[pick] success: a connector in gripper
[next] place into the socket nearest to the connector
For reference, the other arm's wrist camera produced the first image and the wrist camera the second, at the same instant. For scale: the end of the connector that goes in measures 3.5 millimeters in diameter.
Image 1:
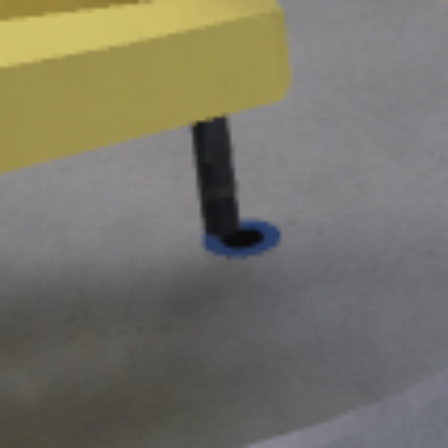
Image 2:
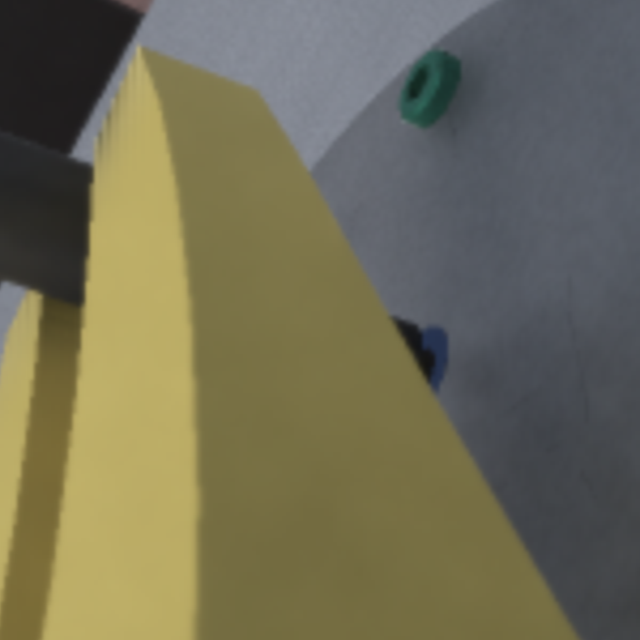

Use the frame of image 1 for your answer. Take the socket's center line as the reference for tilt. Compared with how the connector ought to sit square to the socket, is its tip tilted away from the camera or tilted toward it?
Toward it

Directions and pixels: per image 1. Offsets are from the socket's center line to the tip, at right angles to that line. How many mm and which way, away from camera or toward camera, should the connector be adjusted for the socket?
3.3 mm away from the camera.

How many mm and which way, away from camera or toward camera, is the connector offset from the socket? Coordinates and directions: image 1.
3.3 mm toward the camera.

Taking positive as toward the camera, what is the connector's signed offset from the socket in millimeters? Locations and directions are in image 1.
+3.3 mm

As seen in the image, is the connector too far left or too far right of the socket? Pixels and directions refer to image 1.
Too far left
